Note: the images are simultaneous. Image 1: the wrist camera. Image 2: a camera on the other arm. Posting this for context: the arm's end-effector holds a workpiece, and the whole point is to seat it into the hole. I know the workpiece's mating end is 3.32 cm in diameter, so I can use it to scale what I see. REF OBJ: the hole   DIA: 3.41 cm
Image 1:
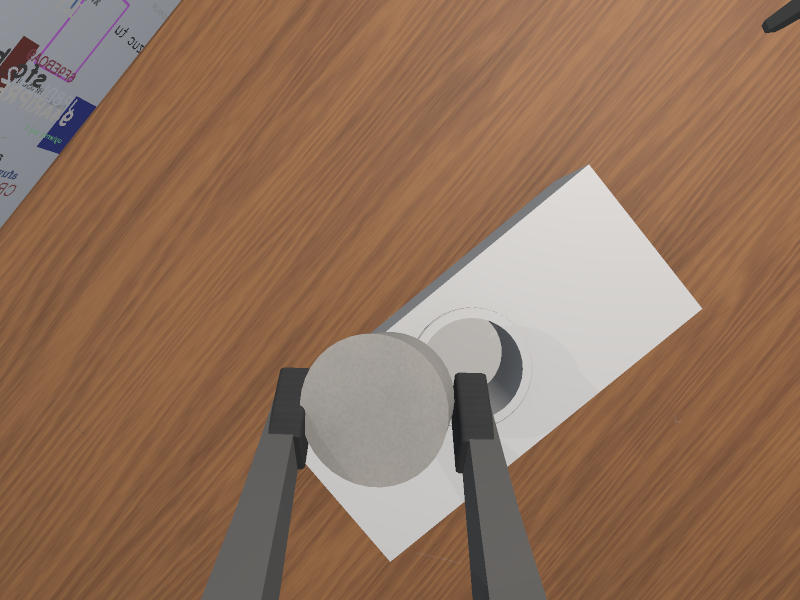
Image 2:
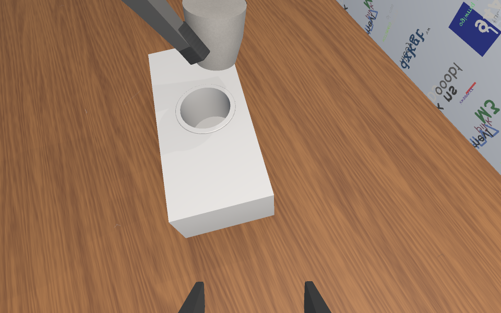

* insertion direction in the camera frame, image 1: [-0.02, -0.06, 1.00]
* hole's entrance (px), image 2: [205, 107]
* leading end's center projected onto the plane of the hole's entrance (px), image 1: [402, 369]
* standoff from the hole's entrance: 23 mm
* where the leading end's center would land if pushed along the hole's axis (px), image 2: [221, 83]
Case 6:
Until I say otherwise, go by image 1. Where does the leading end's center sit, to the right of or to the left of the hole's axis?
left
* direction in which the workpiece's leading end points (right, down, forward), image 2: [-0.08, 0.63, 0.77]
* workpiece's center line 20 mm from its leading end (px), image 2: [215, 28]
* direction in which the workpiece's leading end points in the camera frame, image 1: [0.22, -0.02, 0.97]
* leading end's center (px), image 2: [215, 58]
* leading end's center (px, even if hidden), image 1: [404, 384]
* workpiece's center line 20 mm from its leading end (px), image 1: [387, 397]
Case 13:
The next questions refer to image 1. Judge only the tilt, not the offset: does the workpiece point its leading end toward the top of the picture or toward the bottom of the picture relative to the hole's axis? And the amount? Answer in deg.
2 degrees down
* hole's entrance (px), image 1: [471, 369]
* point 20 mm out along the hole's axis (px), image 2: [198, 87]
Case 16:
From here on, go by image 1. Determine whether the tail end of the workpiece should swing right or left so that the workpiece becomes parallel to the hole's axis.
right
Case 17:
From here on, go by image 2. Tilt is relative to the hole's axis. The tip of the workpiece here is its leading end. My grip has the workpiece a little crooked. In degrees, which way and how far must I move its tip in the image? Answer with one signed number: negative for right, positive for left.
-11°
